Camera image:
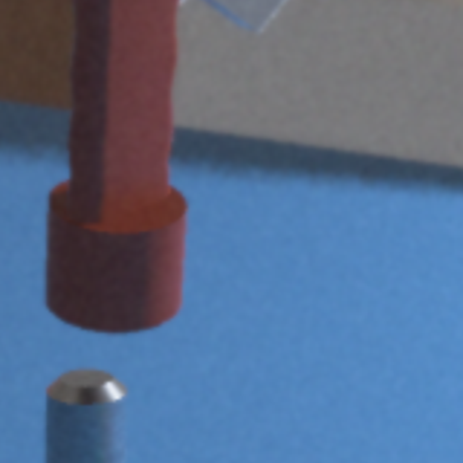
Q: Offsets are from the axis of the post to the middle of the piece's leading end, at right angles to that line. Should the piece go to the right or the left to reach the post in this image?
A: The left
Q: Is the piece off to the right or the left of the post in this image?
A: The right
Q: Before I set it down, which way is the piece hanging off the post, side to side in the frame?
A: Right
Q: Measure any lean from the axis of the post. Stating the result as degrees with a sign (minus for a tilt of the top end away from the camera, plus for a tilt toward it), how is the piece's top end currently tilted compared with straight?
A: +10.0°
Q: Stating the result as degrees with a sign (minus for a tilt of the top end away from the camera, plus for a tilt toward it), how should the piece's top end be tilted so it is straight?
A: -10.0°
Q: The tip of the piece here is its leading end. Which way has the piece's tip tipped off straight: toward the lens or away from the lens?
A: Away from the lens, by 10.0°.
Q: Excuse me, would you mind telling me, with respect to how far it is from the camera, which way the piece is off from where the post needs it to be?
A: Too near the camera
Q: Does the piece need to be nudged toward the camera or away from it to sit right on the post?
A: Away from it
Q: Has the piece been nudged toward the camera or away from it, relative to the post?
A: Toward it
